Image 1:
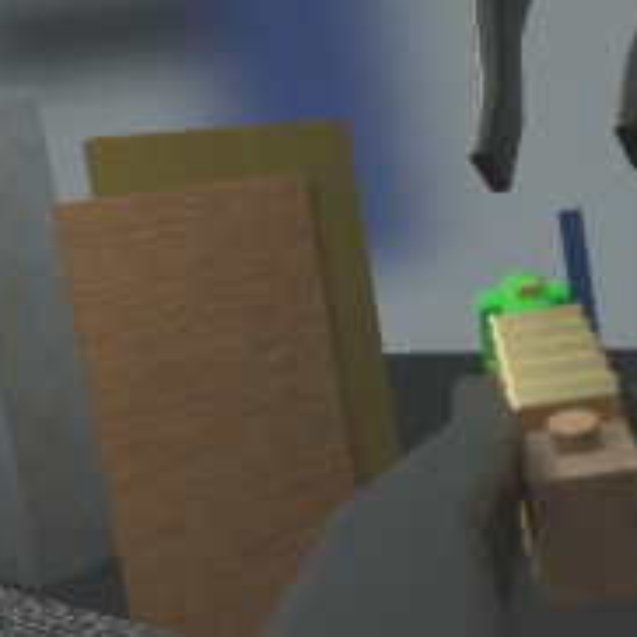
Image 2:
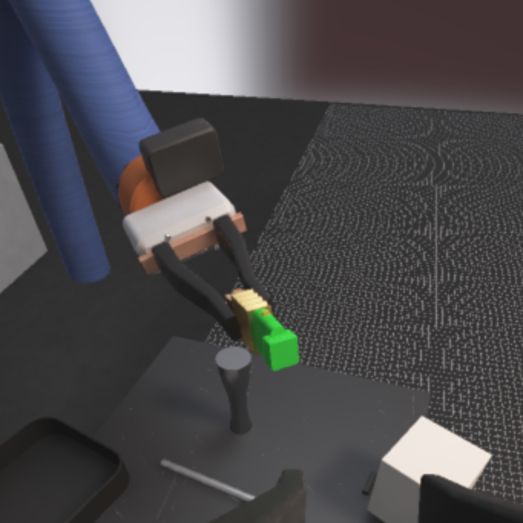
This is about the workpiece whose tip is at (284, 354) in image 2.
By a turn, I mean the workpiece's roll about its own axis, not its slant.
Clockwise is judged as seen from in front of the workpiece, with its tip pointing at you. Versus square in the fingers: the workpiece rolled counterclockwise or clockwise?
clockwise
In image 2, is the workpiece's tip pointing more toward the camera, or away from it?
toward
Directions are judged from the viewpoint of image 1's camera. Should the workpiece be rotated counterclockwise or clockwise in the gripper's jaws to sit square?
clockwise
